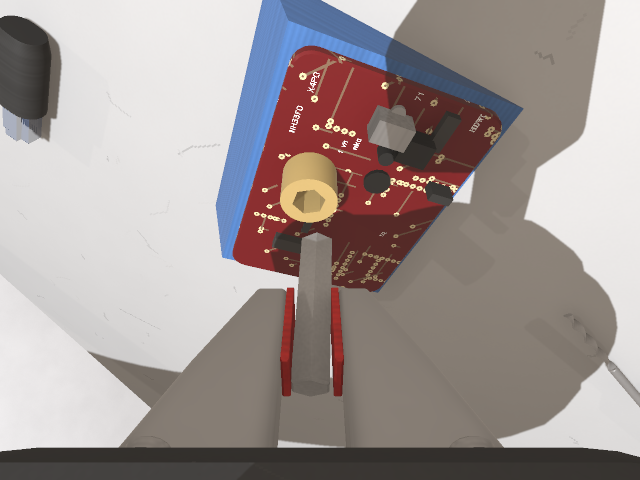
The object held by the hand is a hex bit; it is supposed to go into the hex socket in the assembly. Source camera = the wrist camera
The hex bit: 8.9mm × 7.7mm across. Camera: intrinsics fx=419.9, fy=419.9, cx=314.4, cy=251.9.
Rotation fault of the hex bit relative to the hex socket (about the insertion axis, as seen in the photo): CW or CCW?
CCW
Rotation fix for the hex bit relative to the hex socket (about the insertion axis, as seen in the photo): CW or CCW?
CW
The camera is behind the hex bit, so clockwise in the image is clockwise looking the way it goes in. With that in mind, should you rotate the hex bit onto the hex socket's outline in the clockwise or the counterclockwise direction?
Rotate it in the clockwise direction.
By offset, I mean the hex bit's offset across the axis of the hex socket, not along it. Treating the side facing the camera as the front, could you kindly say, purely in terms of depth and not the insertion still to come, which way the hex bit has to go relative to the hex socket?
Toward the front
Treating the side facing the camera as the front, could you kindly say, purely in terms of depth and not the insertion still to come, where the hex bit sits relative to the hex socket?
Behind it
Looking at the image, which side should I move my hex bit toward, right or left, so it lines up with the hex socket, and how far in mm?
Left, 2.5 mm
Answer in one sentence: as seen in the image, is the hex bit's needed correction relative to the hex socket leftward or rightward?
Its needed correction is leftward.
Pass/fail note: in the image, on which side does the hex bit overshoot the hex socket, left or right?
Right
